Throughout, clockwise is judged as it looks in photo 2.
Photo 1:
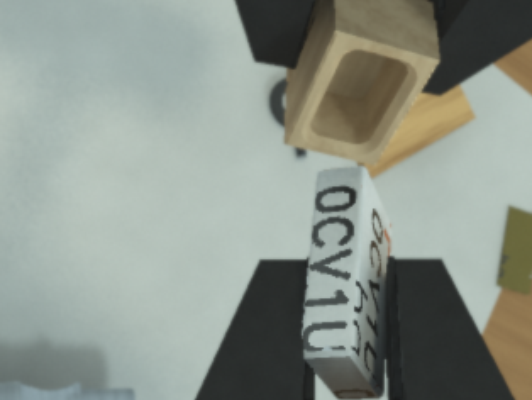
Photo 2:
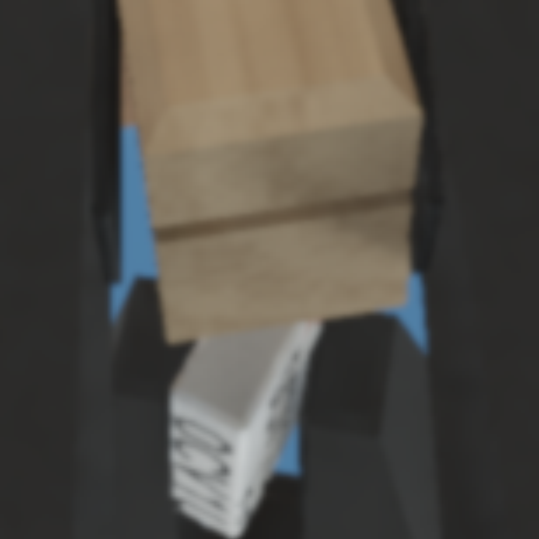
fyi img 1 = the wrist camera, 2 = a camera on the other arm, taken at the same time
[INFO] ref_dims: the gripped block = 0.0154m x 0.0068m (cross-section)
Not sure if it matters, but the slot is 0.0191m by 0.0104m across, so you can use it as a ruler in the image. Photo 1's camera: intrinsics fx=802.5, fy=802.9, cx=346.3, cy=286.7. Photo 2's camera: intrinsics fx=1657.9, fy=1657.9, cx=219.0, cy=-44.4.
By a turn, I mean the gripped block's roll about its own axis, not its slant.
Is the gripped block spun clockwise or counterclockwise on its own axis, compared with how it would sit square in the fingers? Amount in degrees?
Clockwise, 16.8°
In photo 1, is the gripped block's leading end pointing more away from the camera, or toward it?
Away
